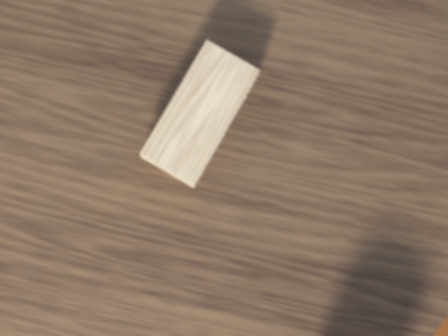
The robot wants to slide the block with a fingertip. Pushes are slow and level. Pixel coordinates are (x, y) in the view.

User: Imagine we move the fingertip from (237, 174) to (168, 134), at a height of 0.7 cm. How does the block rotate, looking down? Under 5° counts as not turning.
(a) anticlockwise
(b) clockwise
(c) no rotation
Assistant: b

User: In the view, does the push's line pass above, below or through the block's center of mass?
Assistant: Below it

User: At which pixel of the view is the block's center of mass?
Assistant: (200, 114)

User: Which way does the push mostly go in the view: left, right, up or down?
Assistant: left
